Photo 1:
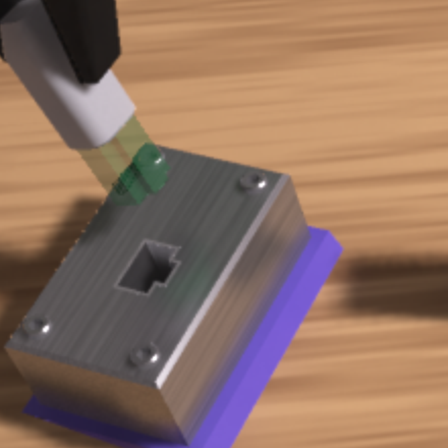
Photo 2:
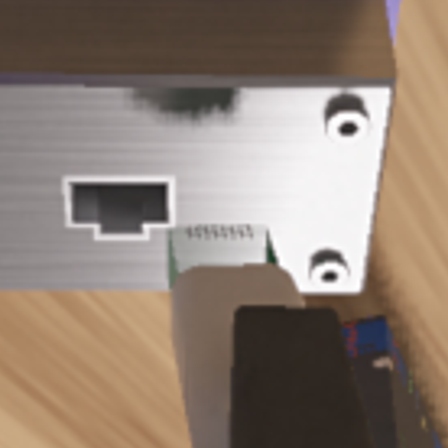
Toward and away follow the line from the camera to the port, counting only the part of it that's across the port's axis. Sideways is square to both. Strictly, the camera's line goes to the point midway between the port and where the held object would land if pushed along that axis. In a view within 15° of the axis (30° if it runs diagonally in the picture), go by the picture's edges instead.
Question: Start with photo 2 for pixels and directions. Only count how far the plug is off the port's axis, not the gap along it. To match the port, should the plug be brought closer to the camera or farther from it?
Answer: Farther

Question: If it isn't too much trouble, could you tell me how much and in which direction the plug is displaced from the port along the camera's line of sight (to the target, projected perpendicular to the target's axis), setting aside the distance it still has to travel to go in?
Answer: 3.2 mm toward the camera

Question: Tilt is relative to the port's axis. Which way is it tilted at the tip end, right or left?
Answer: left

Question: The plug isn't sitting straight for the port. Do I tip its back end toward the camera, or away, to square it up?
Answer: Away

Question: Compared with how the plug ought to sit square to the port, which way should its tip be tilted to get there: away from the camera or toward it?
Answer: Toward it

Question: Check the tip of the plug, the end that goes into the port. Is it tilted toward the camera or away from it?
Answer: Away from it

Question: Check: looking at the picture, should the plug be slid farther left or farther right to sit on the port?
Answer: Farther left

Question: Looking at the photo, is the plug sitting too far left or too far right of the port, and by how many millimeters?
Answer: Too far right, 11.6 mm
